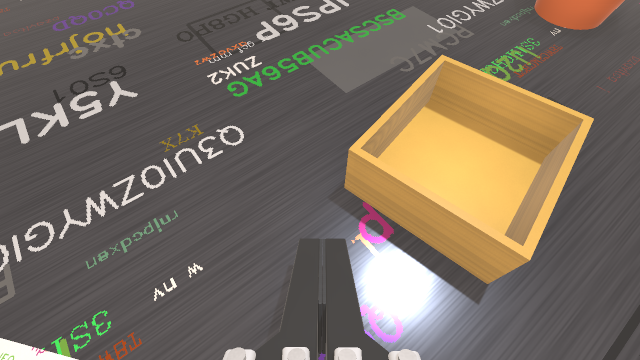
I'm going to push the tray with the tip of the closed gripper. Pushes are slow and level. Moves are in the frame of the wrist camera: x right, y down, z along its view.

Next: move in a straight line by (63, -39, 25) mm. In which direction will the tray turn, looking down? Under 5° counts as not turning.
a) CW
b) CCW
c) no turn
c

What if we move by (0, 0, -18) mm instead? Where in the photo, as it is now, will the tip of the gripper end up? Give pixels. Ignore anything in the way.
(322, 271)
